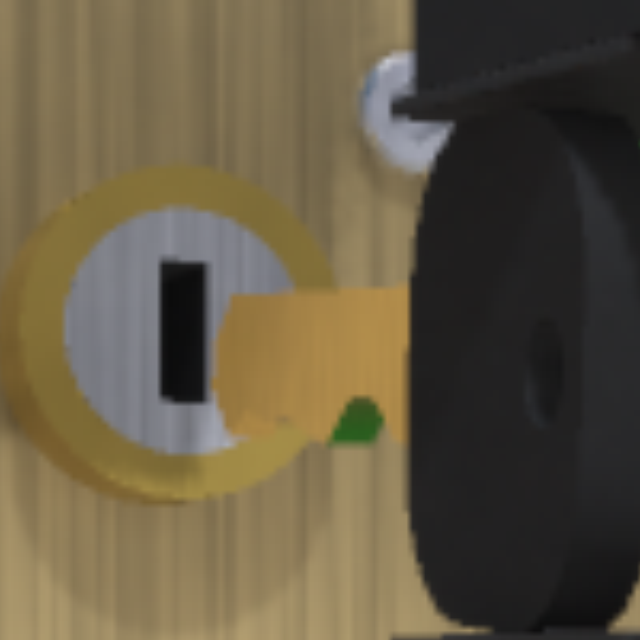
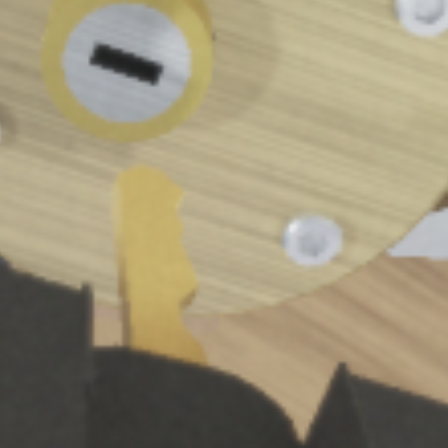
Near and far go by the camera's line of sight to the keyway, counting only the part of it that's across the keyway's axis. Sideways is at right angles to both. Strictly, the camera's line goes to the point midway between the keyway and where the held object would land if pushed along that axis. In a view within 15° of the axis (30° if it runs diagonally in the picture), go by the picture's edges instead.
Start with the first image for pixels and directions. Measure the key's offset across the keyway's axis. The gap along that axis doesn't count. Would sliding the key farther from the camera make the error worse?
No

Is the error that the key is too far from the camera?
No

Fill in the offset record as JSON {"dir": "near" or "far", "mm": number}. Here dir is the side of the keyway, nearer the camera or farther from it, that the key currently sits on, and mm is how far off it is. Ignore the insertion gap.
{"dir": "near", "mm": 3.2}

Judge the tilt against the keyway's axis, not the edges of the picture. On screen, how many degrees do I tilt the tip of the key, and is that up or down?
5°, down

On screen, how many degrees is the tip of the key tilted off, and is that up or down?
5°, up

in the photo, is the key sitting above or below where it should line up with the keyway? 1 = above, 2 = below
2

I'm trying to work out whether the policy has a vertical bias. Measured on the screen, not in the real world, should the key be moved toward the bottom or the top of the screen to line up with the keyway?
Top

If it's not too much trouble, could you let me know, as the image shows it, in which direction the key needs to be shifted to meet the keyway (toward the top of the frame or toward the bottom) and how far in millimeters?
Toward the top of the frame, 2.5 mm
